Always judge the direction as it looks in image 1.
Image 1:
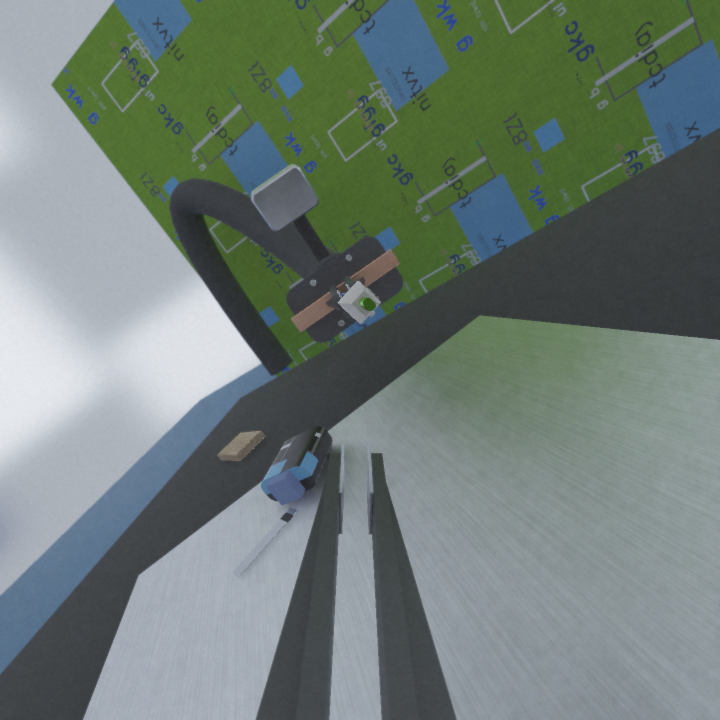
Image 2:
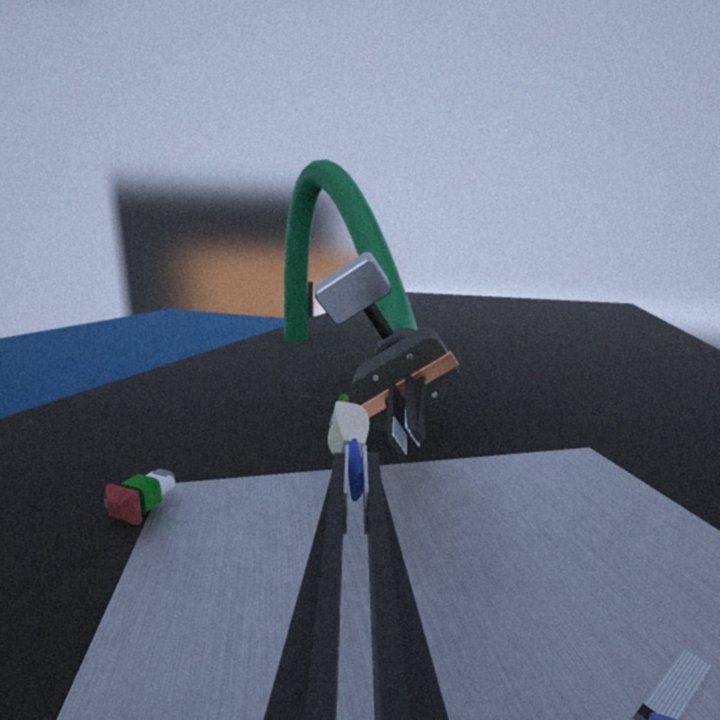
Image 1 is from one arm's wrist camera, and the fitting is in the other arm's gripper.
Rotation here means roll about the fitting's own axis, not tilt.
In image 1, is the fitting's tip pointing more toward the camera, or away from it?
toward
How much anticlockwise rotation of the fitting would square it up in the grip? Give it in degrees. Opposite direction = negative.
-12
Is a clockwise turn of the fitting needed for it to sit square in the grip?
yes
